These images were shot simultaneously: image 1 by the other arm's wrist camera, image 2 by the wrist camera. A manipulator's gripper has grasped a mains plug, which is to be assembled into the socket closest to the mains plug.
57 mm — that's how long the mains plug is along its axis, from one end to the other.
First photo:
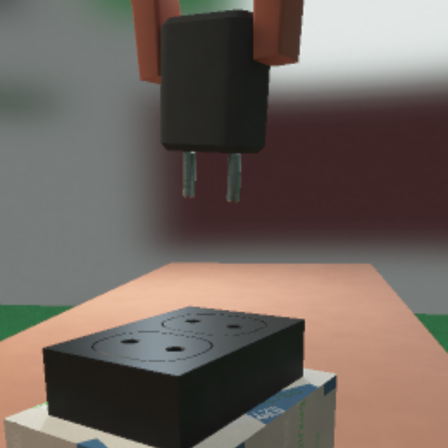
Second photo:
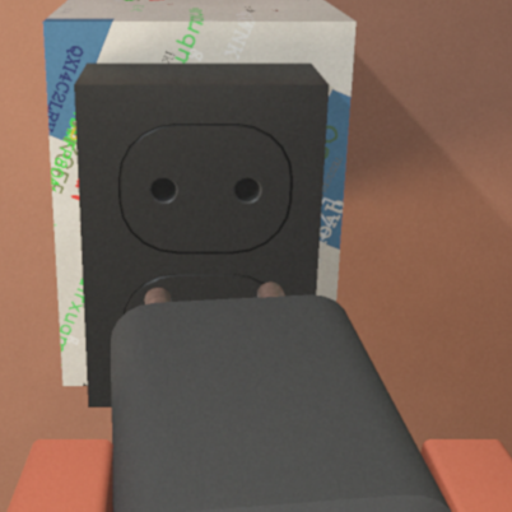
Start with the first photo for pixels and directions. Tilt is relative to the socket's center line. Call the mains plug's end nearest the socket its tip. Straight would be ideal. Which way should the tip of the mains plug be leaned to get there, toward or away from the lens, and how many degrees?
Toward the lens, 5.9°
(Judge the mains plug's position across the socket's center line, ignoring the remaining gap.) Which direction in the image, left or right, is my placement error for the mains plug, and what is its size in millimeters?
Left, 1 mm
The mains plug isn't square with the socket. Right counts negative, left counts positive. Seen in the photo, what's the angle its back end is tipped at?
-2.7°
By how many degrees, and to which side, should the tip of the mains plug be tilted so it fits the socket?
2.7° to the right
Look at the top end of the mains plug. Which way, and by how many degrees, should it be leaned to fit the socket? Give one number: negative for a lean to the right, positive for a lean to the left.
+2.7°
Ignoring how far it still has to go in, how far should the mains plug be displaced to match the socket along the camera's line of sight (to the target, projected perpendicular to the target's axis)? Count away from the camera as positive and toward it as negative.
+1 mm
